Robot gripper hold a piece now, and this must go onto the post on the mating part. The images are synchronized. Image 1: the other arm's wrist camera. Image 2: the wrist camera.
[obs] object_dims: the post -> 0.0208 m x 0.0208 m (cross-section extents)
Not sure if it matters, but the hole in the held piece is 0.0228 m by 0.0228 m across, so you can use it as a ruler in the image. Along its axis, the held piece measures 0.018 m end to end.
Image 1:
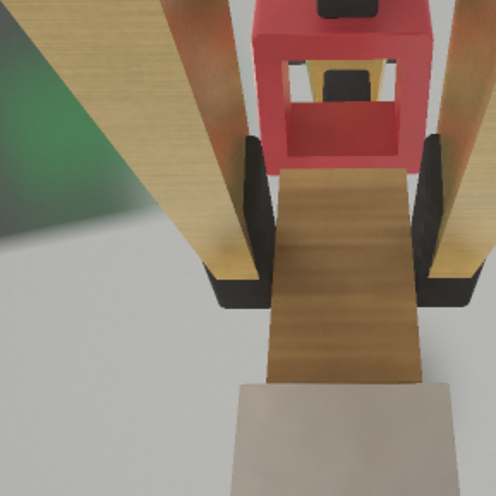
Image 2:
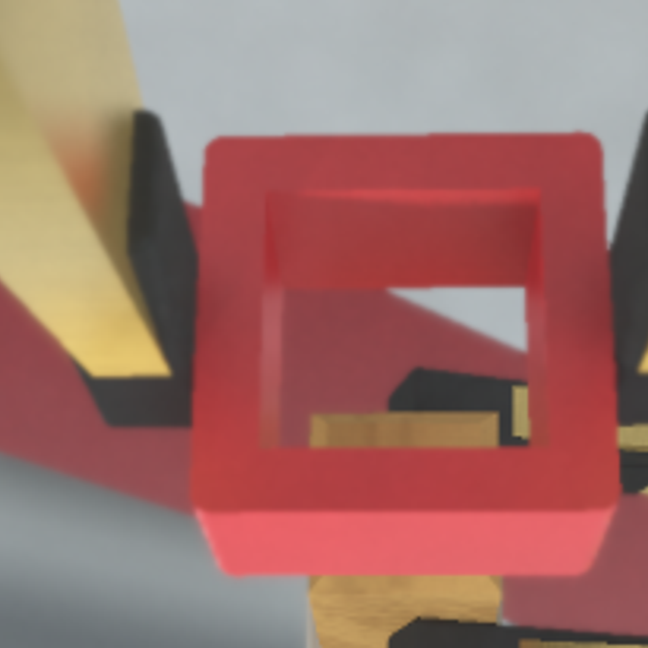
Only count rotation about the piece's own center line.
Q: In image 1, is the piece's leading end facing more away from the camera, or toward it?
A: toward
